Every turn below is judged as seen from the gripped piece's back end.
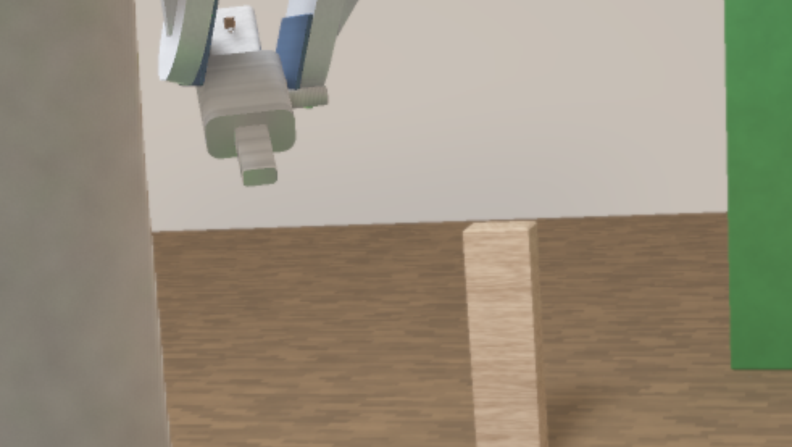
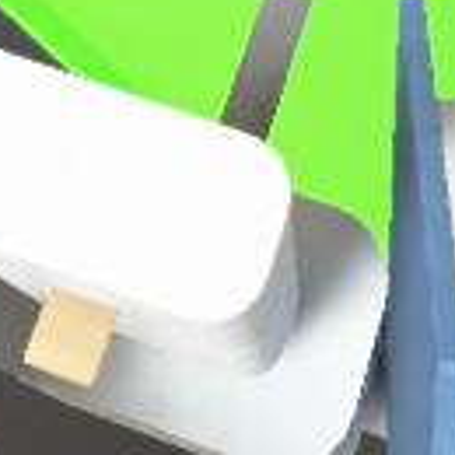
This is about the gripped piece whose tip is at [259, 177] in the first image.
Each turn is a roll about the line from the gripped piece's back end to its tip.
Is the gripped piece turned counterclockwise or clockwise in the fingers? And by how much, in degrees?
19 deg clockwise

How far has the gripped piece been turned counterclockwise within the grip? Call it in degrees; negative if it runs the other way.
-19
